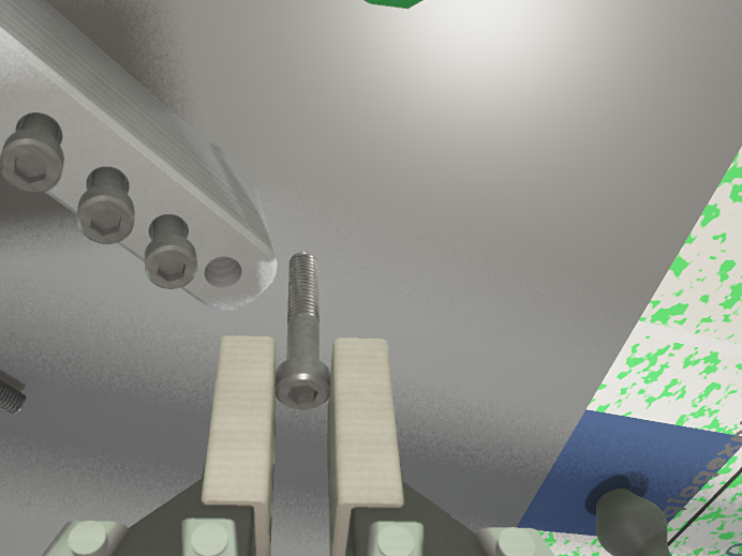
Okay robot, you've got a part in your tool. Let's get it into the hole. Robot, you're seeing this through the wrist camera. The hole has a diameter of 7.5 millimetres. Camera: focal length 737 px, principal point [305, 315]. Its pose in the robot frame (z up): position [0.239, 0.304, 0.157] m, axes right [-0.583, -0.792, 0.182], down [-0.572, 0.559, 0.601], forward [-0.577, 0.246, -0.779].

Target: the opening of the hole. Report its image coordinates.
[223, 272]
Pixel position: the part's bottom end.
[303, 262]
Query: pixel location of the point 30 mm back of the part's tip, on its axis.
[302, 378]
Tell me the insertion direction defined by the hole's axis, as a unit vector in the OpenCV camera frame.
[-0.18, -0.60, 0.78]
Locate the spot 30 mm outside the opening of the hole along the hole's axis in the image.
[239, 370]
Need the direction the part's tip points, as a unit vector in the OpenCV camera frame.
[0.00, -0.71, 0.71]
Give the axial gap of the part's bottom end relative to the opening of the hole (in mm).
3.6 mm
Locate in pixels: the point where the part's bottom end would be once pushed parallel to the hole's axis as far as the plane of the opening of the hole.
[300, 252]
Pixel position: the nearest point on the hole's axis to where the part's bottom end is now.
[224, 282]
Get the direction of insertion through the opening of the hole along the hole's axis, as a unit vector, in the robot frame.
[0.00, 0.00, -1.00]
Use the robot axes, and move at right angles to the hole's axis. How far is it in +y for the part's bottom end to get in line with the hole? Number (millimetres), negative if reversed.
14.5
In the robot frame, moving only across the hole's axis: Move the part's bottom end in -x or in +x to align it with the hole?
+x
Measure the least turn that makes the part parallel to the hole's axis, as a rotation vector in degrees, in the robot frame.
[13, 0, 0]
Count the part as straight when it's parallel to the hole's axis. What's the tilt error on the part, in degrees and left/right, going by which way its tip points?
12° right
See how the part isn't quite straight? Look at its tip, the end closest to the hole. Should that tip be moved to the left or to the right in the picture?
Left
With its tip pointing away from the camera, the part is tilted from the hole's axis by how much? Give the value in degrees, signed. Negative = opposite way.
-6
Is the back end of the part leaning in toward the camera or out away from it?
away
